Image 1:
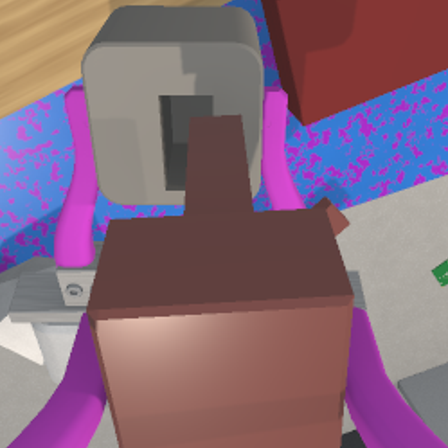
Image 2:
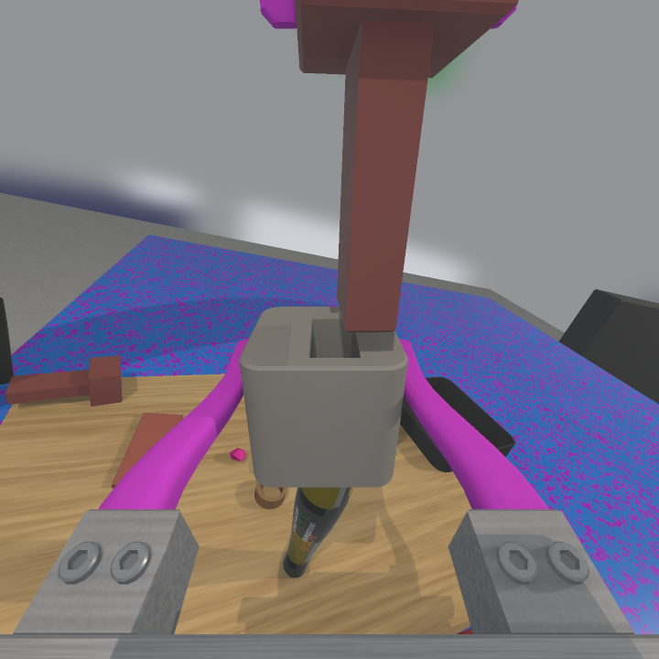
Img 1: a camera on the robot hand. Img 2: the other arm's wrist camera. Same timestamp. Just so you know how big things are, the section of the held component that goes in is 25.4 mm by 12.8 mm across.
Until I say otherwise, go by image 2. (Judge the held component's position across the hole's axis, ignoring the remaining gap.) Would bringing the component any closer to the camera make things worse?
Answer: Yes
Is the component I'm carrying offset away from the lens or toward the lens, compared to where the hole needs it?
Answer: It's offset toward the lens.
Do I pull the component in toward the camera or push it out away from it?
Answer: Push it out away from the camera, 1.0 mm.
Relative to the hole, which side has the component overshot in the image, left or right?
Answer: Right
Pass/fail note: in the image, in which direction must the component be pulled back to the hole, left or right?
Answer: Left
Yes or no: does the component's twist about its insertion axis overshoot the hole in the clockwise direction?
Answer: No
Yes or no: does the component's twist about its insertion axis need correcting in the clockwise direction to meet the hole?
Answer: Yes
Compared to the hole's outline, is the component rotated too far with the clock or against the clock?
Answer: against
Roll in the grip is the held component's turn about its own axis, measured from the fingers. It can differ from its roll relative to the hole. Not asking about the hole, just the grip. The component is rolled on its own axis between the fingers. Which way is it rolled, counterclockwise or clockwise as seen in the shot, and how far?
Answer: Counterclockwise, 3°
